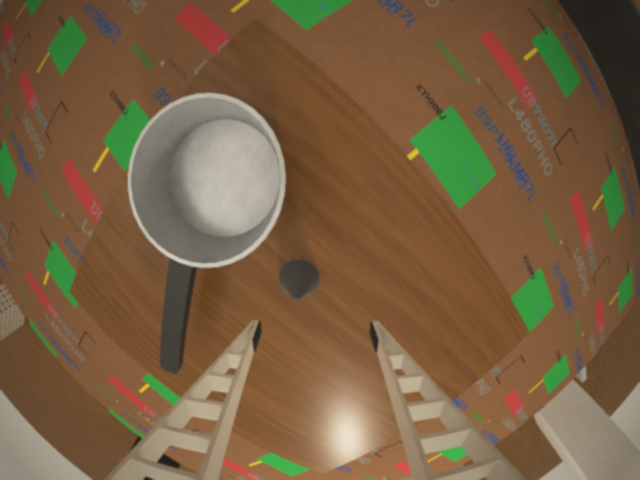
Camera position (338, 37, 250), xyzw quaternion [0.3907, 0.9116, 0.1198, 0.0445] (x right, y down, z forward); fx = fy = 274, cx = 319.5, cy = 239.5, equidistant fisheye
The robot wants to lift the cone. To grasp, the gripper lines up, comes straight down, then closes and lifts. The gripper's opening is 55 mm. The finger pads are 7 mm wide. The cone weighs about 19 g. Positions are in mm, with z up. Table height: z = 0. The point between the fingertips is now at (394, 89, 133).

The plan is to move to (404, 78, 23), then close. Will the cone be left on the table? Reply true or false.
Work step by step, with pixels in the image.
Open fingertips: (267, 257) and (329, 258)
Their height above the table: 23 mm
Way in: clear.
Between the pads: nothing. They close 15 mm to the side of it.
Answer: true

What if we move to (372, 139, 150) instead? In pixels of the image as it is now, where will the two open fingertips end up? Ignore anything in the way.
(364, 375) and (463, 364)

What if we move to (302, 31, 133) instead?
(301, 100) and (425, 108)

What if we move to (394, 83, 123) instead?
(255, 309) and (359, 310)

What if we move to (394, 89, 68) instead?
(278, 278) and (353, 278)

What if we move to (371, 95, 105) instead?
(302, 282) and (395, 282)

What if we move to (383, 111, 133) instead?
(308, 339) and (411, 335)

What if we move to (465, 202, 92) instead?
(322, 420) and (383, 416)

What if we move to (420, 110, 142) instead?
(259, 384) and (361, 385)
